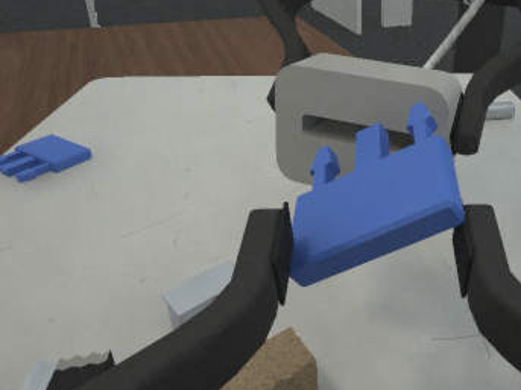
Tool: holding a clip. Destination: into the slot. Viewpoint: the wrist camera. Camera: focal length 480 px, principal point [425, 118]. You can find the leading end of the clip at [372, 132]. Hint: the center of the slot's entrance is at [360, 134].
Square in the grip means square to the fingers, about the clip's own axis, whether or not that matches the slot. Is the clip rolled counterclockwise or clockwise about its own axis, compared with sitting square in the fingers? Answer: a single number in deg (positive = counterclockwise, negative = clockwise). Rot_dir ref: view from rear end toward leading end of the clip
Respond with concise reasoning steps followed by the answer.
Across its leading end, its midline runs from [321, 156] to [426, 107]
Square in the fingers, that would run from [311, 132] to [432, 132]
So it's rolled about 30° counterclockwise
So: 30
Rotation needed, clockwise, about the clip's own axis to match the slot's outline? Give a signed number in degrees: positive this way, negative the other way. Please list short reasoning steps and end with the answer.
Across its leading end, its midline runs from [321, 156] to [426, 107]
Matched to the slot, that would run from [311, 132] to [432, 132]
So it's rolled about 30° counterclockwise
So: 30
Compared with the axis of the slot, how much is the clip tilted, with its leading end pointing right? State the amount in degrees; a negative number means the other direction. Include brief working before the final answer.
Leading end at [372, 132]
30 mm back along its center line: [372, 215]
If it were straight, that would be at [321, 178]
The difference has a component of 42.7 px right
At about 4.27 px/mm, that's 42.7 / 4.27 = 10.0 mm
Its rear end leans asin(10.0 / 30) = 19° that way, so its leading end points left
So: -19
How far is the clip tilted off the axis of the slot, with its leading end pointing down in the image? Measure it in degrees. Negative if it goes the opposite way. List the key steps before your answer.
Leading end at [372, 132]
30 mm back along its center line: [372, 215]
If it were straight, that would be at [321, 178]
The difference has a component of 38.6 px down in the image
At about 4.12 px/mm, that's 38.6 / 4.12 = 9.4 mm
Its rear end leans asin(9.4 / 30) = 18° that way, so its leading end points up in the image
So: -18
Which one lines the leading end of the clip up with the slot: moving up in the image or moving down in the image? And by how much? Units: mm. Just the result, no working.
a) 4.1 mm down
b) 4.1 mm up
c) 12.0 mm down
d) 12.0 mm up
a
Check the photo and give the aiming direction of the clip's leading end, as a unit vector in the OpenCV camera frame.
[-0.09, -0.59, 0.80]
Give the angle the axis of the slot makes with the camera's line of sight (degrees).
31 degrees
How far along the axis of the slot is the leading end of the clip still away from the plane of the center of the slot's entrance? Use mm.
7.5 mm
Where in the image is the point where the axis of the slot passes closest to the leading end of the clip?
[350, 143]
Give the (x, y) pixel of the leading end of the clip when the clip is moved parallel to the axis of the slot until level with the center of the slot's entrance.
[382, 123]
